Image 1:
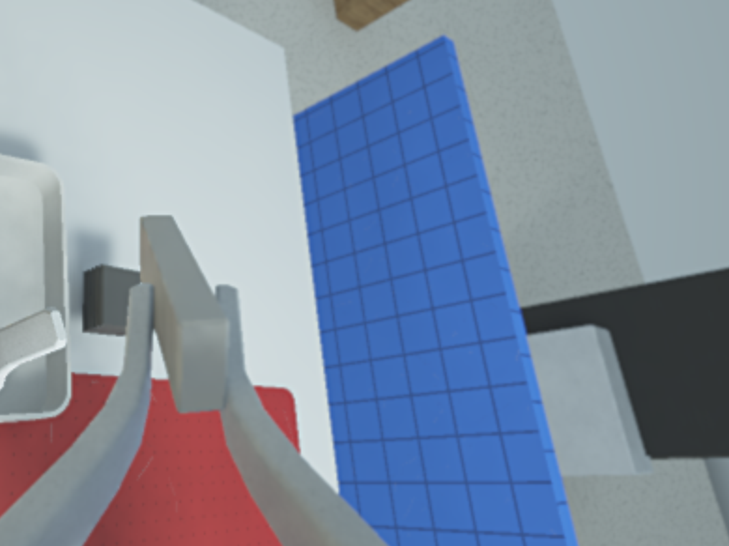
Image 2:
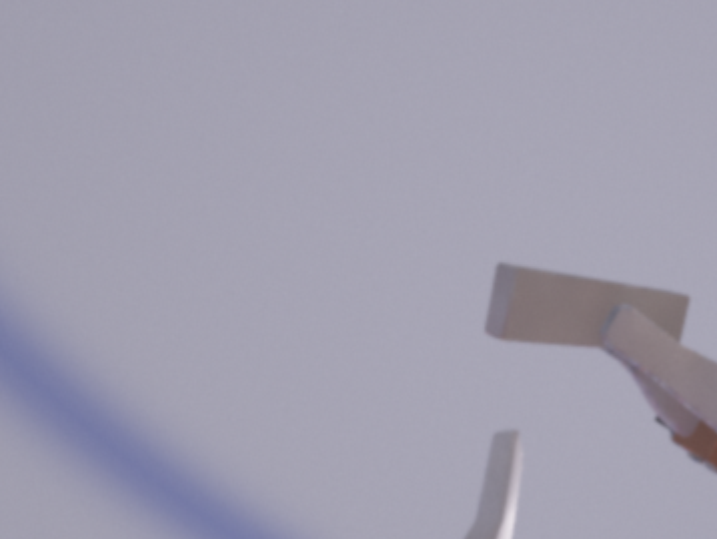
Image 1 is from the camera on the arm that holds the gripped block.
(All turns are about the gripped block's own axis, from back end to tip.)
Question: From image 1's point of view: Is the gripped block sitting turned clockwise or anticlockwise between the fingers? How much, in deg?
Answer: Clockwise, 1°
